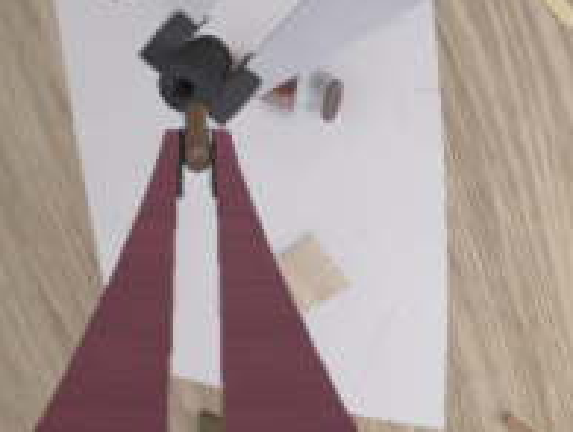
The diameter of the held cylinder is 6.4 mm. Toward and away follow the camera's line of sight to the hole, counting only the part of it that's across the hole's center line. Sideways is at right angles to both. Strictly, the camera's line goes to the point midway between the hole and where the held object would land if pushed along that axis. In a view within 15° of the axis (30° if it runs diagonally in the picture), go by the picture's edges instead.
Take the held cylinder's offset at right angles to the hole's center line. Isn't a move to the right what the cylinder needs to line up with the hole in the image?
No

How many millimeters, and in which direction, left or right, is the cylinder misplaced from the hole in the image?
7.2 mm, right

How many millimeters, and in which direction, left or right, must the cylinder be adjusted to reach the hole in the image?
7.2 mm, left

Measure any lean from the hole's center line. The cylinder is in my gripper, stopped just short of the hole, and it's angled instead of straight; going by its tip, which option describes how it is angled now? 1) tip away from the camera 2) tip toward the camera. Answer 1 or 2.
1

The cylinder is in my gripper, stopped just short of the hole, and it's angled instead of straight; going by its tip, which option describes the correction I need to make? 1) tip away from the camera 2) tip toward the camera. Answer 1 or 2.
2

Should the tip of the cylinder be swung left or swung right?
It should be swung right.

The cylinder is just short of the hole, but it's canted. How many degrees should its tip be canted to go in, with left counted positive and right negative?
-11°
